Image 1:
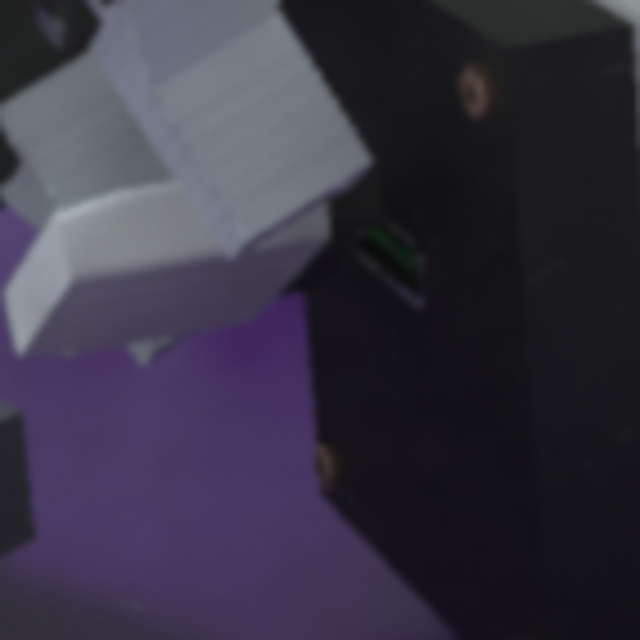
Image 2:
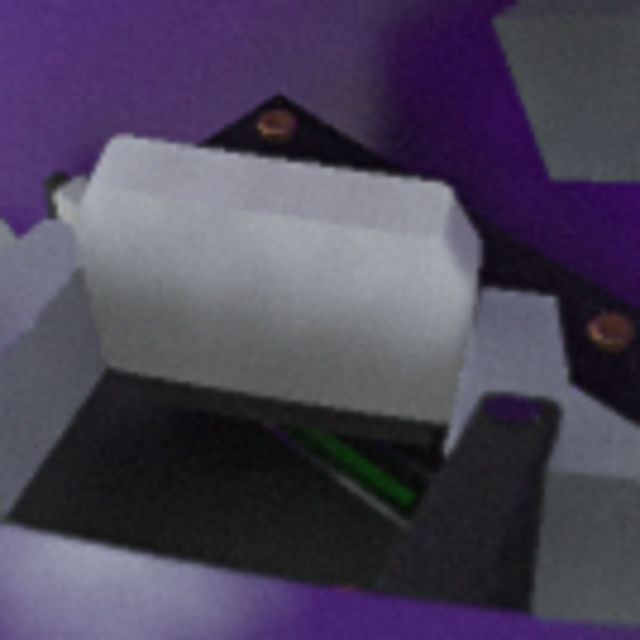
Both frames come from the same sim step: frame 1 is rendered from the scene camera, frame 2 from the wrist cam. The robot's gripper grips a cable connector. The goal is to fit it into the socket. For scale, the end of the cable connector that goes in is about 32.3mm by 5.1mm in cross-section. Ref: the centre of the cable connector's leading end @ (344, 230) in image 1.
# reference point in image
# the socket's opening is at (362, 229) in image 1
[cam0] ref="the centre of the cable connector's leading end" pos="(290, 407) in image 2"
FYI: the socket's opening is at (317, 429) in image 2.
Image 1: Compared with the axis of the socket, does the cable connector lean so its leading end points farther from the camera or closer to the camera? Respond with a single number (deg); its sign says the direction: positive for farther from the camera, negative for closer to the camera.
-1
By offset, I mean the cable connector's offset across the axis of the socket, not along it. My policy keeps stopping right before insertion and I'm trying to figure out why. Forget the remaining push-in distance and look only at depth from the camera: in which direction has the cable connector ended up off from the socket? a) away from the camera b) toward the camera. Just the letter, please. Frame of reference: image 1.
b
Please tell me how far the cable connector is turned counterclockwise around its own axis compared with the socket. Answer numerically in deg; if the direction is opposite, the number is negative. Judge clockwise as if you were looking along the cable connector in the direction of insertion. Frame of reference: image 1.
32
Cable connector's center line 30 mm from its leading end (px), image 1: (58, 283)
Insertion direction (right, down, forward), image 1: [0.95, -0.15, 0.28]
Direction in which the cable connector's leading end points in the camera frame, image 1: [0.96, -0.14, 0.26]
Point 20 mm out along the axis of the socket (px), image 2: (304, 302)
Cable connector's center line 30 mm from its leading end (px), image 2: (271, 203)
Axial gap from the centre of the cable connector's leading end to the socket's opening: 2.7 mm
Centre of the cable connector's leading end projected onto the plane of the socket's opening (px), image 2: (292, 423)
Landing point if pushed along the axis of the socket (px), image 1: (370, 225)
